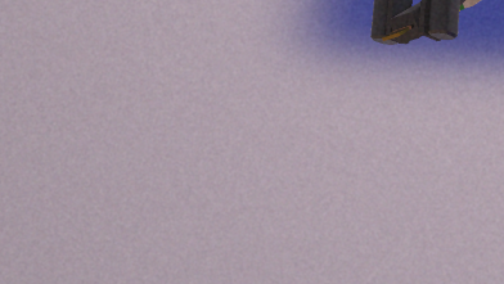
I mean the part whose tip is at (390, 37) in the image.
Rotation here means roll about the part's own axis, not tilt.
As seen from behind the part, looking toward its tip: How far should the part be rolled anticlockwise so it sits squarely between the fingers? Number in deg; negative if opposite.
11
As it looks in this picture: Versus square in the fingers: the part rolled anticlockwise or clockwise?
Anticlockwise
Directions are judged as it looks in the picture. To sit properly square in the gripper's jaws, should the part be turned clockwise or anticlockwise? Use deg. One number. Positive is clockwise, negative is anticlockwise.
11
